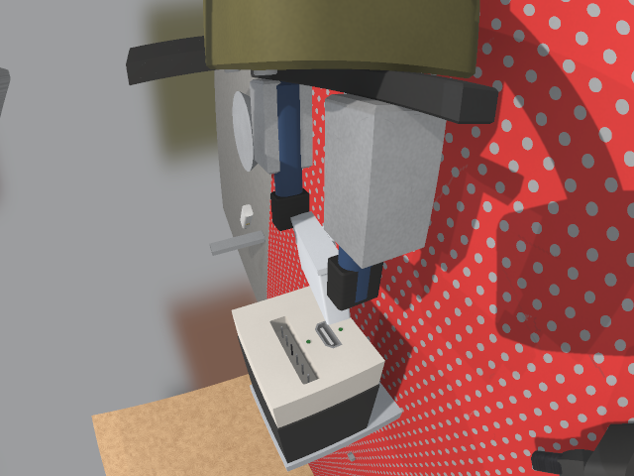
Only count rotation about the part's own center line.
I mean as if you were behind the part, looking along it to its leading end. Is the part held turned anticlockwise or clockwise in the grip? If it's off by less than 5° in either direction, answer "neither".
clockwise
